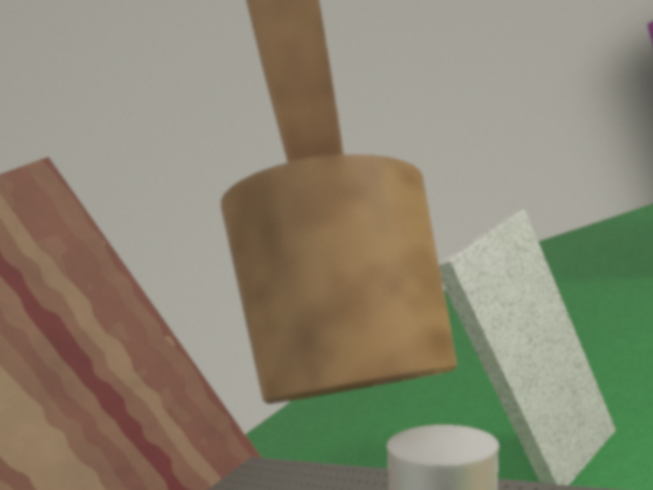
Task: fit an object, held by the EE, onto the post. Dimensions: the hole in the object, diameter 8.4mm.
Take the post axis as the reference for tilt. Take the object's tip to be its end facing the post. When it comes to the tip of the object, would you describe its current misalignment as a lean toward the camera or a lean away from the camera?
Toward
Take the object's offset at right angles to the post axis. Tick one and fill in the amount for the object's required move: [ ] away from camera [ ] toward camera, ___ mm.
Toward camera, 4 mm
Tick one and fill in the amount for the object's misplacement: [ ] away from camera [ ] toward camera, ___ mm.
Away from camera, 4 mm
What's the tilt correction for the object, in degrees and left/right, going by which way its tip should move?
9° left
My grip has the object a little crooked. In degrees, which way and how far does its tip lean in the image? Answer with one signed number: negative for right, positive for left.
-9°
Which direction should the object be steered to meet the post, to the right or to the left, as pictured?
It should be steered to the right.
